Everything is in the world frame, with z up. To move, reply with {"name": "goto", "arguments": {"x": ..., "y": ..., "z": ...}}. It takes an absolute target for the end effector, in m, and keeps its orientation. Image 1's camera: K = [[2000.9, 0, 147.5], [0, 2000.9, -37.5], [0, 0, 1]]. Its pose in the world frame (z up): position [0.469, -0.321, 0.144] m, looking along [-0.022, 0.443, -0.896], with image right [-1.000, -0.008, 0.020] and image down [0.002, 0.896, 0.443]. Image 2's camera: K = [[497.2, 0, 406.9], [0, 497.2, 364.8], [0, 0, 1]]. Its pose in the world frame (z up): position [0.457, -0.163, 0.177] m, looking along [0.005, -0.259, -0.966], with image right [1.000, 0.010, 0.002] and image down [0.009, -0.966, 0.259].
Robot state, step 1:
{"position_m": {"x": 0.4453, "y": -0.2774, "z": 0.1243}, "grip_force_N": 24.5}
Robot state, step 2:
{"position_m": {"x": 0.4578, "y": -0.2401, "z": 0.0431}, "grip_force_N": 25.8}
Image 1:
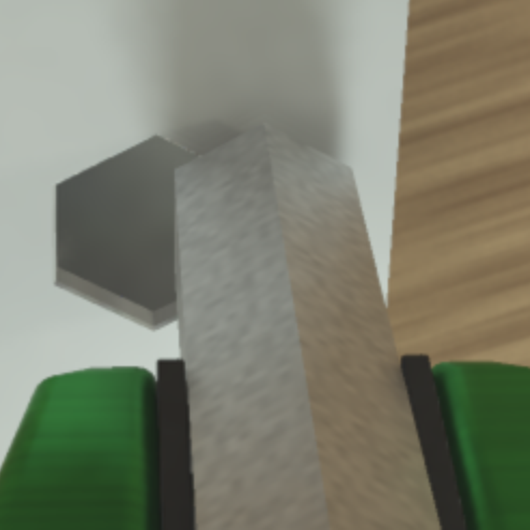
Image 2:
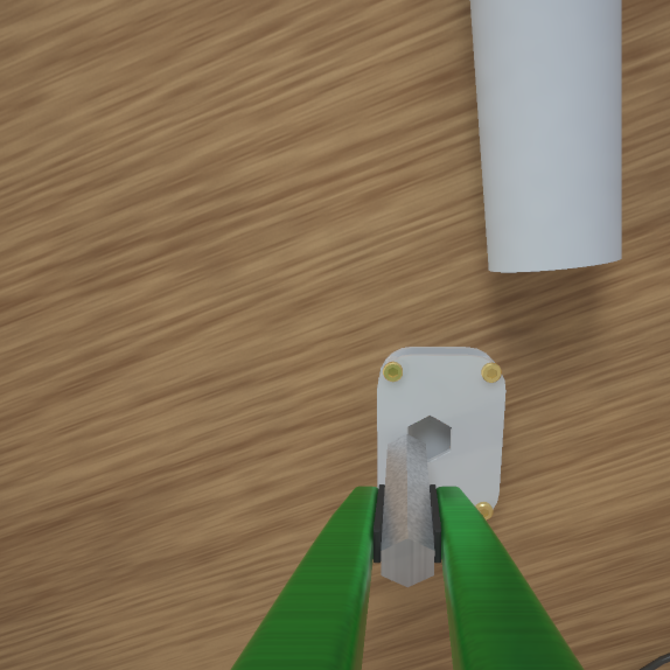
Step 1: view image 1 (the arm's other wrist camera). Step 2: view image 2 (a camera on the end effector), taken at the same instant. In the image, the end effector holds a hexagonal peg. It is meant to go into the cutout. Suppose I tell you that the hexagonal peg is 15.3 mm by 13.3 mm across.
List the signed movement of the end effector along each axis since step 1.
{"x": 0.0125, "y": 0.0373, "z": -0.0812}
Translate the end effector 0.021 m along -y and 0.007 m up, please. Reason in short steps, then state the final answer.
Now at {"x": 0.4578, "y": -0.2401, "z": 0.0431}
Move by {"x": 0.0000, "y": -0.0210, "z": 0.0070}
x: 0.4578 + 0.0000 = 0.4578
y: -0.2401 - 0.0210 = -0.2611
z: 0.0431 + 0.0070 = 0.0501
=> {"name": "goto", "arguments": {"x": 0.4578, "y": -0.2611, "z": 0.0501}}
